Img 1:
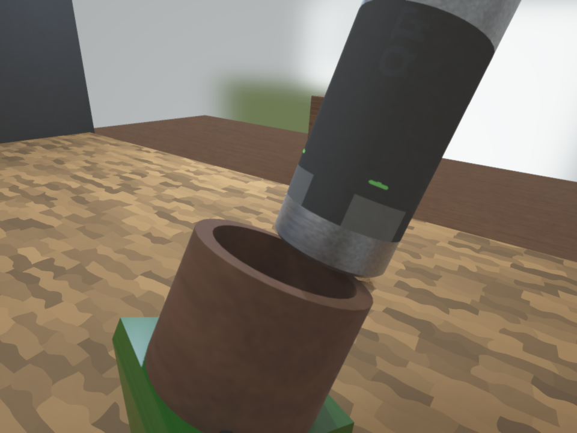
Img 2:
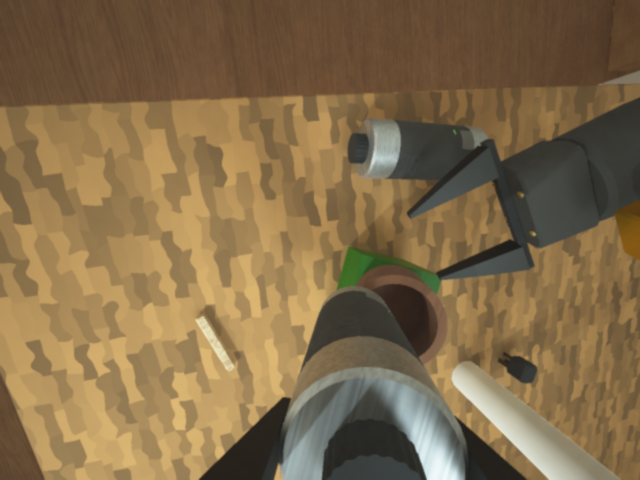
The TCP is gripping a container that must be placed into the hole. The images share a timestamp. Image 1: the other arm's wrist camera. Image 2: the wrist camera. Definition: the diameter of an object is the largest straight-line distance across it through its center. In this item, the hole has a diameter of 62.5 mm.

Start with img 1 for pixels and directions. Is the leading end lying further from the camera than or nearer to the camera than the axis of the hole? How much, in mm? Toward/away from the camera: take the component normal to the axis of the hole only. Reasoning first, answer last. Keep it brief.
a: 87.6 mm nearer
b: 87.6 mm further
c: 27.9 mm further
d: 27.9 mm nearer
Img 1: leading end at (327, 248), hole at (285, 257)
Img 2: leading end at (354, 321), hole at (395, 323)
Let g be the gap along the axis, d the offset away from img 1's camera, and s the offset to the right in img 1
s ≈ 15.1 mm
In img 1 it looks 12.3 mm out along the axis: 0.97 g + 0.25 d - 0.01 s = 12.3
In img 2 it looks -30.4 mm across the axis (right is positive): -0.98 d - 0.2 s = -30.4
Solving: g = 5.6 mm, d = 27.9 mm
=> c

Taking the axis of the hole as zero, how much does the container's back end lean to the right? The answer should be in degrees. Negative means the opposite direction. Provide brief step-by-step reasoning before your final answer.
Leading end at (327, 248)
50 mm back along its center line: (371, 149)
If it were straight, that would be at (372, 151)
The difference has a component of 1.9 px to the left
At about 2.23 px/mm, that's 1.9 / 2.23 = 0.9 mm
Its back end leans asin(0.9 / 50) = 1° that way, so its leading end points to the right
=> -1

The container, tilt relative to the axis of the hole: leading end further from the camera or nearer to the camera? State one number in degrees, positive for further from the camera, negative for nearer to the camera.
6
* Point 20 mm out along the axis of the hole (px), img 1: (305, 213)
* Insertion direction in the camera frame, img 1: [-0.40, 0.91, 0.14]
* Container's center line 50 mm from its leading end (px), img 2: (357, 350)
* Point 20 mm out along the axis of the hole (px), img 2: (397, 333)
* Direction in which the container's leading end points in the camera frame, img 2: [0.09, -0.03, 1.00]
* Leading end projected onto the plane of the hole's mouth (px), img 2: (354, 318)
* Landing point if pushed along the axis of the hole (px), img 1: (322, 259)

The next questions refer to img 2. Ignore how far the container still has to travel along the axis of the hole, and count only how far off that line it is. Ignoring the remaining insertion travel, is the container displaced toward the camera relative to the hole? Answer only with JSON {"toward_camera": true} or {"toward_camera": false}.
{"toward_camera": true}
